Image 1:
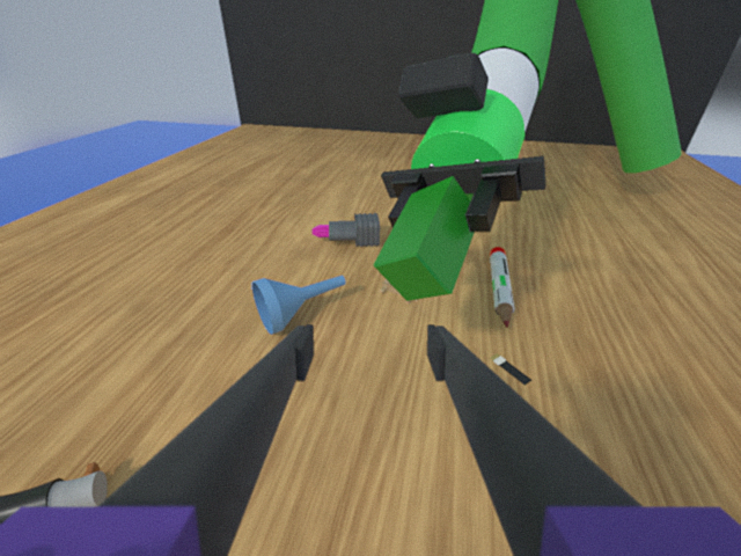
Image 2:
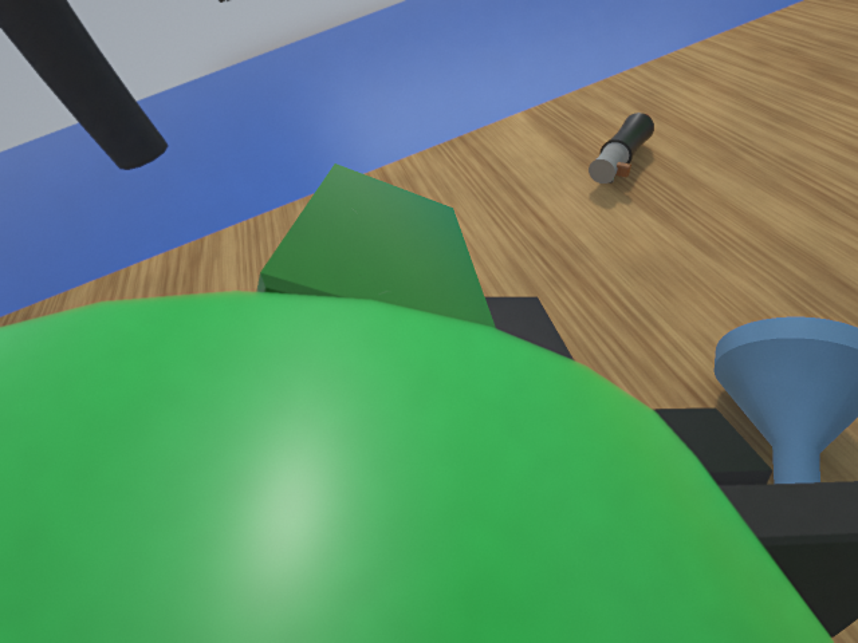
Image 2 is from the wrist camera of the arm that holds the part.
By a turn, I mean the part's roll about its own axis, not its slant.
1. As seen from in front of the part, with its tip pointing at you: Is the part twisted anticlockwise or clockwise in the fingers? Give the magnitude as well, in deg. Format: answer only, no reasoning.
19.9 deg anticlockwise
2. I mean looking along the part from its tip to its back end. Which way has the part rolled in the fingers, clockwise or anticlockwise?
Anticlockwise
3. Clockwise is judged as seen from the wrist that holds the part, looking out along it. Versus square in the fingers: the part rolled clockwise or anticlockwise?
Clockwise
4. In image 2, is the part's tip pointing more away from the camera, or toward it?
Away
